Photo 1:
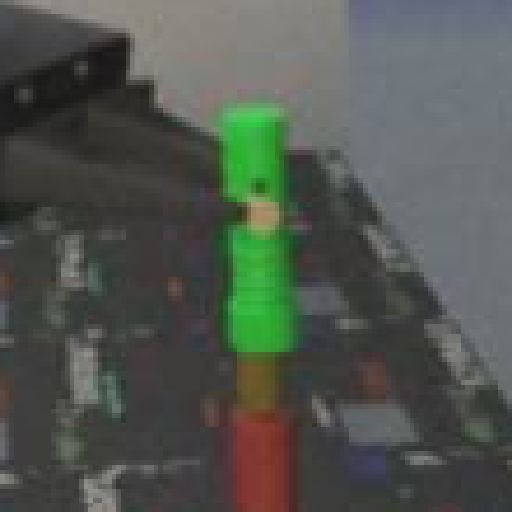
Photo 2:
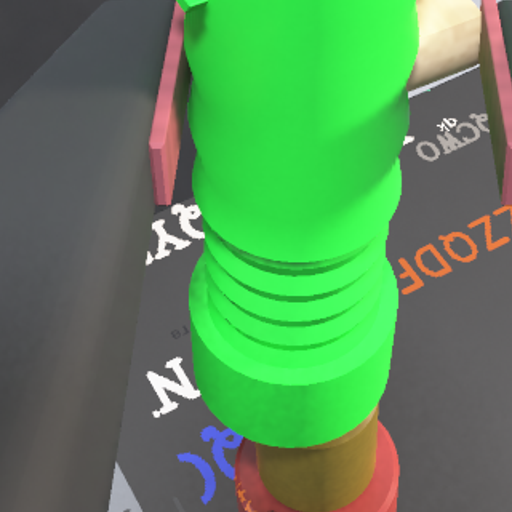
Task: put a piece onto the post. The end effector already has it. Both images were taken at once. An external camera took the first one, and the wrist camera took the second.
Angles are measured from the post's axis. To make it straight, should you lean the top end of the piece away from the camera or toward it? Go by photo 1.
away

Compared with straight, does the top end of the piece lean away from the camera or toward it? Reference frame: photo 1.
toward

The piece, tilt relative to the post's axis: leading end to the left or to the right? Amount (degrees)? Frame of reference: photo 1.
right, 1.1°

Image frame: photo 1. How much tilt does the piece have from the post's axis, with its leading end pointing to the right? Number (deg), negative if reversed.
1.1

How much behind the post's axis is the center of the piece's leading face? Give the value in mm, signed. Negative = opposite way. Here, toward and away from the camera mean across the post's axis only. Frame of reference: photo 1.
1.7
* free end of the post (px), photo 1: (260, 351)
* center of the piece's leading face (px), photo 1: (266, 341)
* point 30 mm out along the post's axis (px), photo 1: (256, 248)
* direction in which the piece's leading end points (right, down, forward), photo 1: [0.09, 0.97, 0.20]
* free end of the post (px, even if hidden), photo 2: (314, 380)
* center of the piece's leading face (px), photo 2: (291, 359)
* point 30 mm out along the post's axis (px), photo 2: (310, 188)
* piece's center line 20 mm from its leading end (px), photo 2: (295, 236)
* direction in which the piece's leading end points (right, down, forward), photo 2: [-0.04, 0.69, 0.73]
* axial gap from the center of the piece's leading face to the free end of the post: 2.4 mm
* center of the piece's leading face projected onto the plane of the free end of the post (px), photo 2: (292, 372)
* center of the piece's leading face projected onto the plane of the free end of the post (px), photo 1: (266, 349)
